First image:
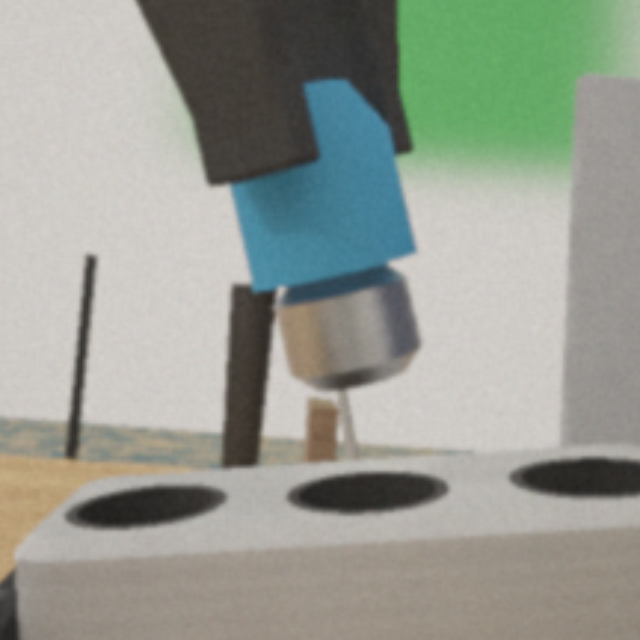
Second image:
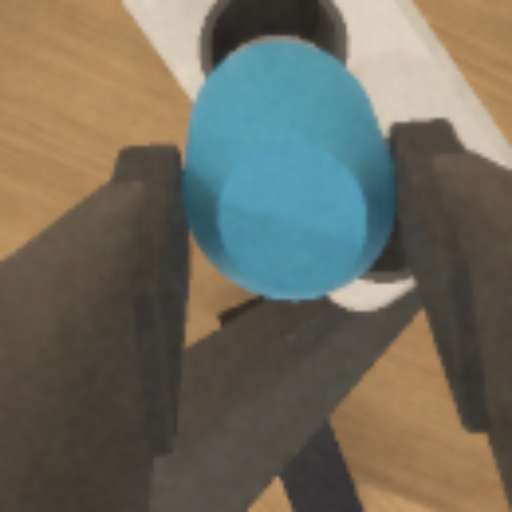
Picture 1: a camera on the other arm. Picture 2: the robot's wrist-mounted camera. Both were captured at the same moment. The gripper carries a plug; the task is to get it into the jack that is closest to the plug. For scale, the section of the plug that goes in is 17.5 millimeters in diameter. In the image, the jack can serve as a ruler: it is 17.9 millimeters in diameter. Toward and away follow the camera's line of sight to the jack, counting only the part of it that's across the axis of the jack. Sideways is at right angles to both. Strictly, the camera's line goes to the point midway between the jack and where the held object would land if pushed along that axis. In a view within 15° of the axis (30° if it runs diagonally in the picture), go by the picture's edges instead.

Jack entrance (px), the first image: (367, 491)
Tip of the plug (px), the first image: (360, 378)
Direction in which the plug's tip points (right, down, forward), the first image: [0.23, 0.97, -0.05]
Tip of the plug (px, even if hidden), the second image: (278, 100)
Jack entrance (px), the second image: (273, 47)
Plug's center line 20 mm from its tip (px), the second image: (285, 154)
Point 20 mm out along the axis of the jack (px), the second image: (297, 106)
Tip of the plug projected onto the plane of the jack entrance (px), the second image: (263, 57)
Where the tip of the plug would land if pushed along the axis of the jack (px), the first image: (370, 495)
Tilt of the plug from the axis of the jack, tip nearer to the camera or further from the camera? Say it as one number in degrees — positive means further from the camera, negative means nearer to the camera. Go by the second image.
8
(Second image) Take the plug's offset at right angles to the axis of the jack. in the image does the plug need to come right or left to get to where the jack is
right
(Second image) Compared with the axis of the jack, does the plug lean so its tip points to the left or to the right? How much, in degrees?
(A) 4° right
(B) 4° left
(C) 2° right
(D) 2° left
A
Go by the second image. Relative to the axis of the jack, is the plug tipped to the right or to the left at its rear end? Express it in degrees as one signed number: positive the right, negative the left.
-4
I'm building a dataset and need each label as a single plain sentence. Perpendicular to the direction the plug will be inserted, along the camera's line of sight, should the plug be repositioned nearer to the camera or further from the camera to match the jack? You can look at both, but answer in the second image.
It should be repositioned nearer to the camera.
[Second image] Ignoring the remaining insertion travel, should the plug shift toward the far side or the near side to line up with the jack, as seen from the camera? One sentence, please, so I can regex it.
It should shift toward the near side.
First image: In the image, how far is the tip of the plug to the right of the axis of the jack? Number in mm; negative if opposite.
0.4
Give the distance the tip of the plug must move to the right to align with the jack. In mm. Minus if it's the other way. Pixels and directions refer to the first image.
-0.4
